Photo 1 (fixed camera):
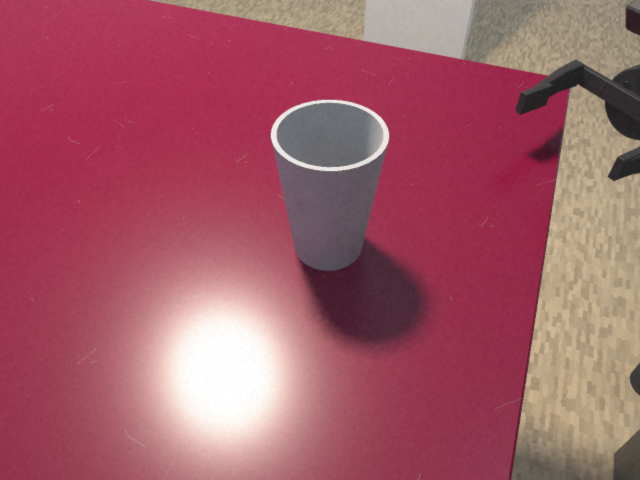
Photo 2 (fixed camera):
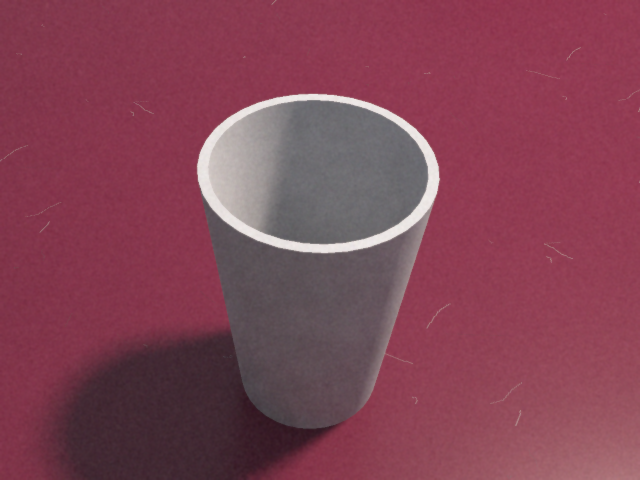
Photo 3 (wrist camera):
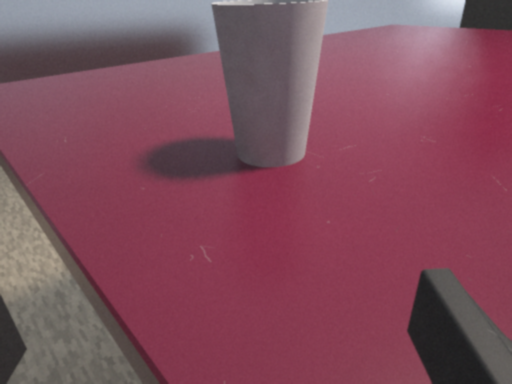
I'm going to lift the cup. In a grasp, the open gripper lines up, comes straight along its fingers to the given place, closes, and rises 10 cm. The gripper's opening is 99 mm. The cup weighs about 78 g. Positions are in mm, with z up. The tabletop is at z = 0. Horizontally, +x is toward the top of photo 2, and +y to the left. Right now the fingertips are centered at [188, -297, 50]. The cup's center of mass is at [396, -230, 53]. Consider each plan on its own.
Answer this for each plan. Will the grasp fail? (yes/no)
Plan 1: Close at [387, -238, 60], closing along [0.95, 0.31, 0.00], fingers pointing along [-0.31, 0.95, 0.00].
no
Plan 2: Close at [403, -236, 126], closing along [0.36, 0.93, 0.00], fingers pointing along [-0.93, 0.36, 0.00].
yes
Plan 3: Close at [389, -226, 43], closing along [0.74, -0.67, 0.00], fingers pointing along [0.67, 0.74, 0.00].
no
